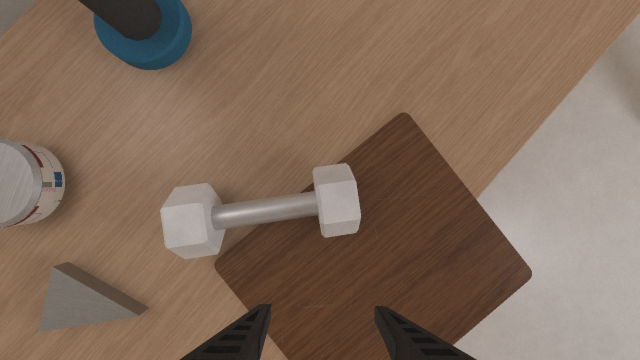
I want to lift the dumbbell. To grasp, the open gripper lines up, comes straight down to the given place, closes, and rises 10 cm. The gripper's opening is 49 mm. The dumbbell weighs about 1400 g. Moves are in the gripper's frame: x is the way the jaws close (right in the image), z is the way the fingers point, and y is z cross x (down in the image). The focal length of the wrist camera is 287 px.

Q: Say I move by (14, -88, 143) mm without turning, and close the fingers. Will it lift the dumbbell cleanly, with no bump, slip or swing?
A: No.

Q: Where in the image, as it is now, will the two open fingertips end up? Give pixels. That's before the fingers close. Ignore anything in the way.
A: (307, 155) and (357, 157)

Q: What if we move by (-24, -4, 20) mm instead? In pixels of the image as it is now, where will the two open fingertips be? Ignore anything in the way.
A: (231, 286) and (322, 288)

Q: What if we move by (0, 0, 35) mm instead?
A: (278, 285) and (360, 286)

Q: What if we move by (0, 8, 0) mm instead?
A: (270, 328) and (373, 330)

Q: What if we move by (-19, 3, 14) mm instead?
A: (236, 305) and (331, 306)

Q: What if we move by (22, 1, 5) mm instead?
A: (316, 309) and (415, 311)

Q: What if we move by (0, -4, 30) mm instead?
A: (277, 282) and (362, 283)

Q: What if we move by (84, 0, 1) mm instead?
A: (446, 314) and (543, 316)
